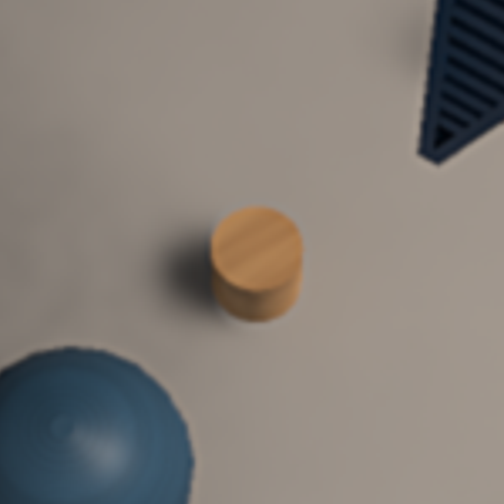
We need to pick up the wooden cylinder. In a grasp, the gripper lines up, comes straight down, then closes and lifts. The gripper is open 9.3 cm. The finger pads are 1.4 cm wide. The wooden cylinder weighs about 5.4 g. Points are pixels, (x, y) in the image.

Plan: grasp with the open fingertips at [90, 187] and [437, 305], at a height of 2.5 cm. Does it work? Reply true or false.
false
